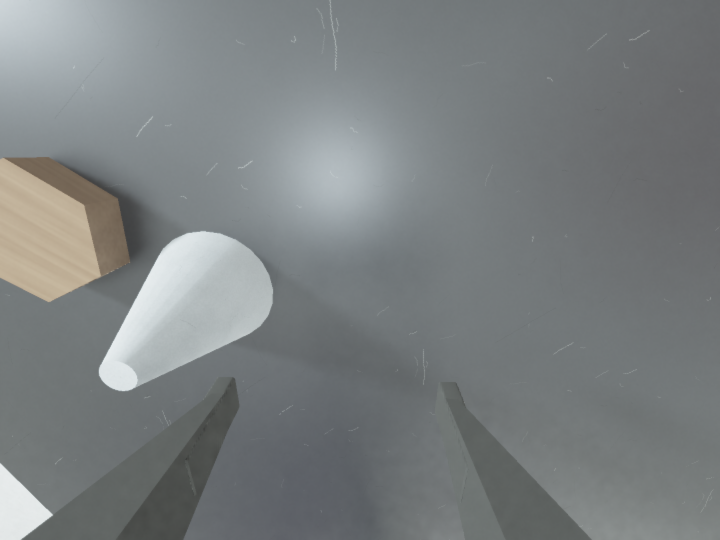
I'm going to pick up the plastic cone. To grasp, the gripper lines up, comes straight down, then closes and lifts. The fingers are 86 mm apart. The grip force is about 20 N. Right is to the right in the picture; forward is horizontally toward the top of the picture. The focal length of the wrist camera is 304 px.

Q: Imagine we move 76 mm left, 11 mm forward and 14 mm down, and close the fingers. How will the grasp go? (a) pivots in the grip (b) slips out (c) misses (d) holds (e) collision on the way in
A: d

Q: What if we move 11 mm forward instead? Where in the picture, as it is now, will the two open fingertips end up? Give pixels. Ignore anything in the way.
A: (233, 370) and (438, 375)

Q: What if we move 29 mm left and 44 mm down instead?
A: (217, 335) and (368, 338)

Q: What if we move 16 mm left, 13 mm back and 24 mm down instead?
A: (230, 377) and (394, 381)

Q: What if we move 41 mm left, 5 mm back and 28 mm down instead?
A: (182, 359) and (346, 362)
